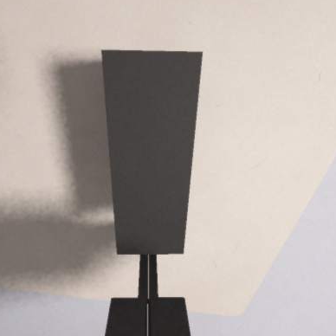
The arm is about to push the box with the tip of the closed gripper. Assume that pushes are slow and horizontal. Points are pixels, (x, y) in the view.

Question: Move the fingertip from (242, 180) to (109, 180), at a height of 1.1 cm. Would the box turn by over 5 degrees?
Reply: Yes

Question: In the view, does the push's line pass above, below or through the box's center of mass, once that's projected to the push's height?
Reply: Below it

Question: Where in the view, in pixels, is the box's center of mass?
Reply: (150, 154)

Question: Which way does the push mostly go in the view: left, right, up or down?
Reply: left
